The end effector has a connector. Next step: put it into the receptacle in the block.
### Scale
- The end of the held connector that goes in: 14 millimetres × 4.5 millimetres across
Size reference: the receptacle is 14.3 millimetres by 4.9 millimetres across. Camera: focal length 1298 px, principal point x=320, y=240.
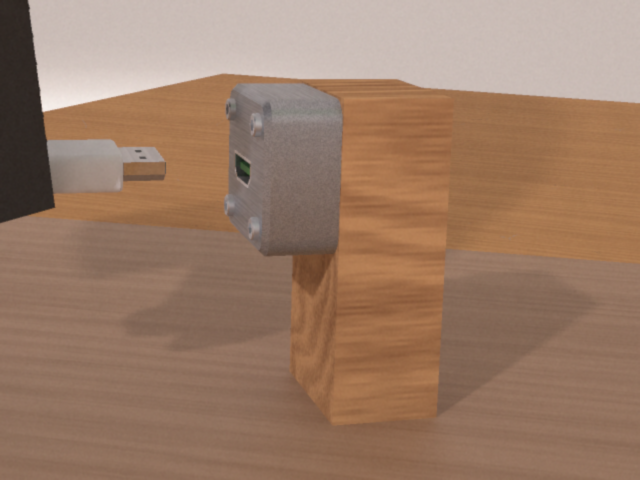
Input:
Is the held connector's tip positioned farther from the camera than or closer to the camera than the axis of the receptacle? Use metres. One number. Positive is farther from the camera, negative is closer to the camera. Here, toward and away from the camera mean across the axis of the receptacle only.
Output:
+0.003

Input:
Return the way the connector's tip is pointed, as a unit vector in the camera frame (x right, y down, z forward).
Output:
[0.96, -0.03, 0.28]

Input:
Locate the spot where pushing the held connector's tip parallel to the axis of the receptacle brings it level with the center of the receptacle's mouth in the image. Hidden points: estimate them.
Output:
x=239, y=163

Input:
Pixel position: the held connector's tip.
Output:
x=160, y=164

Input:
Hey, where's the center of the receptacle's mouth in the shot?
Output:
x=242, y=169

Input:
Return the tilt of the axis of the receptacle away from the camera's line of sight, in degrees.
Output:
77 degrees

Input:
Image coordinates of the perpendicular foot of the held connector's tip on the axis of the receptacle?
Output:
x=163, y=171

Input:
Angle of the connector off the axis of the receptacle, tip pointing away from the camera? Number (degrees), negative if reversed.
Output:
0

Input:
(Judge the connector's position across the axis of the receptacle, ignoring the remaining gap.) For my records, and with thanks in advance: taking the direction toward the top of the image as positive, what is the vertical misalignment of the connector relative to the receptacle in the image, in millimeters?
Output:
+1 mm

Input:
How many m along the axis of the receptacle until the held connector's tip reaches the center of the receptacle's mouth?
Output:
0.017 m

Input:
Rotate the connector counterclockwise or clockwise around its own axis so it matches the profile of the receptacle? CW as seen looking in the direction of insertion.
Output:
counterclockwise

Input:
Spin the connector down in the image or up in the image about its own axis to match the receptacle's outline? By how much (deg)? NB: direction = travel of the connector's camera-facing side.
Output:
up, 3 degrees

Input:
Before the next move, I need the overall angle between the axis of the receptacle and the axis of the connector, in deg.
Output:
0 degrees
